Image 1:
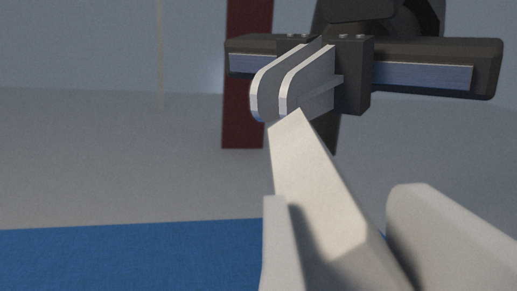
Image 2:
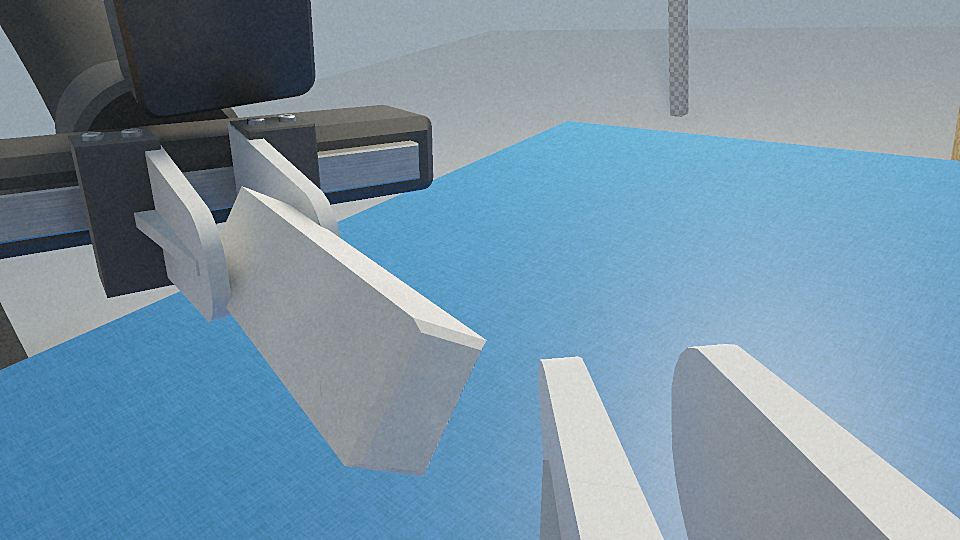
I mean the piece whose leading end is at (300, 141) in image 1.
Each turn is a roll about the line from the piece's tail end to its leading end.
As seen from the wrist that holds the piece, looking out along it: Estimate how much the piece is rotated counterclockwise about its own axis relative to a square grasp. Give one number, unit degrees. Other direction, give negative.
30

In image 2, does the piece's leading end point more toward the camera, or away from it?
toward
